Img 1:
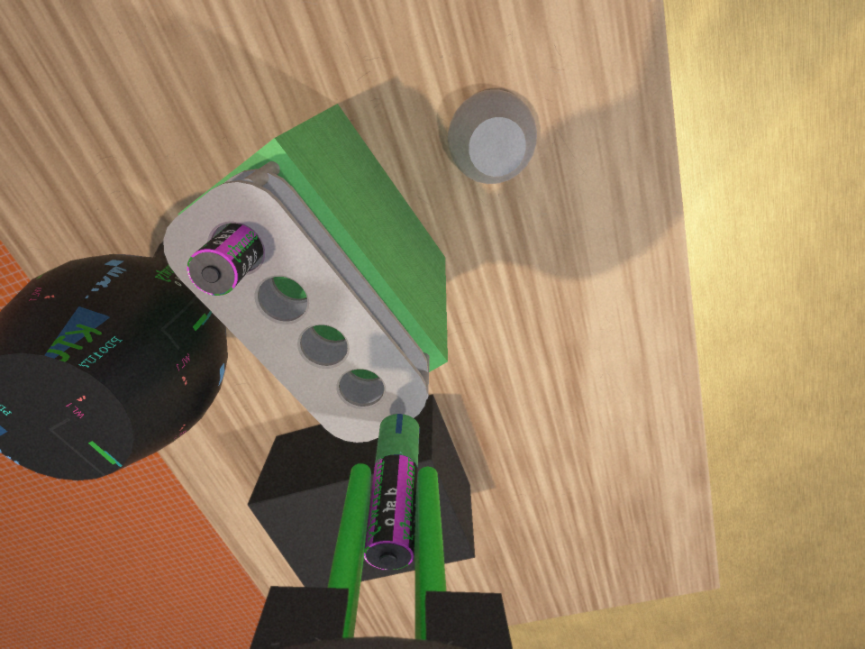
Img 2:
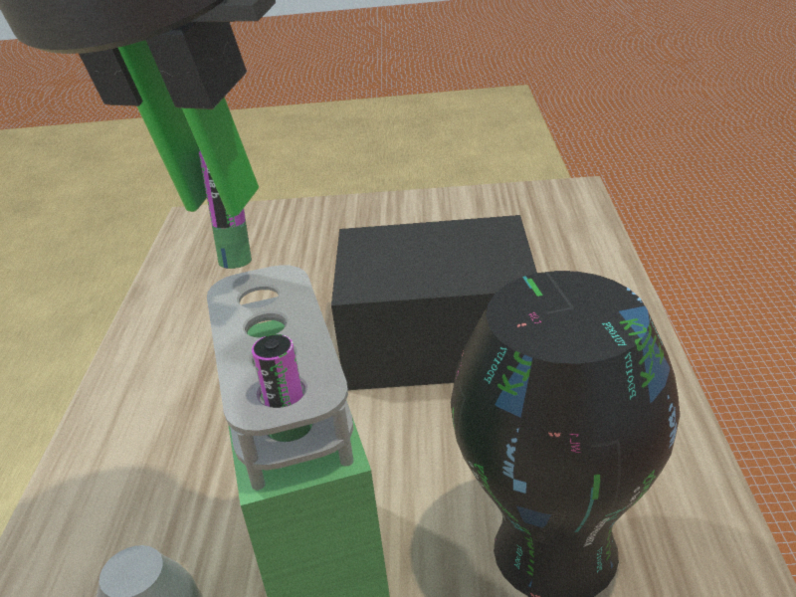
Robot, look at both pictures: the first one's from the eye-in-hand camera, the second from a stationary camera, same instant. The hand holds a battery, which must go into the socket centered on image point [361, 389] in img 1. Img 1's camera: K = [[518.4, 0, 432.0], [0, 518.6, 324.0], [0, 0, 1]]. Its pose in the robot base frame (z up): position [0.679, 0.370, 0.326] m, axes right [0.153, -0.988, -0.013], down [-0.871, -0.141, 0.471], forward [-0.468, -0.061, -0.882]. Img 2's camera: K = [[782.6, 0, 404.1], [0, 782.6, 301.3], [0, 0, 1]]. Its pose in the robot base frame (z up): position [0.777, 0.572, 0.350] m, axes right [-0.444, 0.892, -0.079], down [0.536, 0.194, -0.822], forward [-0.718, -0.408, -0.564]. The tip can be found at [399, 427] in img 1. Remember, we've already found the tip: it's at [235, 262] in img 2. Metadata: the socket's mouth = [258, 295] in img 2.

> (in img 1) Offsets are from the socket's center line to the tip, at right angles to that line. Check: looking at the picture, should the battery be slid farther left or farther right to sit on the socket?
Farther left
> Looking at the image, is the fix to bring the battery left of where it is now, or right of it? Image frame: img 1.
The fix is to bring it left.
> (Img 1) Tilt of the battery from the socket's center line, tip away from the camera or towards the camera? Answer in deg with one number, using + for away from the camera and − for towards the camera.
-6
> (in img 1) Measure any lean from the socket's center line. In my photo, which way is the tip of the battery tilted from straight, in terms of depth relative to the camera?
Toward the camera
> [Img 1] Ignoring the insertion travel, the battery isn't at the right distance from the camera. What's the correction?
Bring it closer to the camera.
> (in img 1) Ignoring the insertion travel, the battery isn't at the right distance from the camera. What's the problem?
It's too far from the camera.
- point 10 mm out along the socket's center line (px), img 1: [357, 405]
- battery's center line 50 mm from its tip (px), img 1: [388, 556]
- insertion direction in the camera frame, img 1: [0.01, -0.47, 0.88]
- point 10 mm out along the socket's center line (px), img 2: [253, 275]
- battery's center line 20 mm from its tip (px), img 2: [228, 219]
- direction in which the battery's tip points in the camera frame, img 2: [0.05, 0.88, 0.47]
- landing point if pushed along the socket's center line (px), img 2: [239, 279]
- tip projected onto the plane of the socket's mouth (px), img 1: [401, 412]
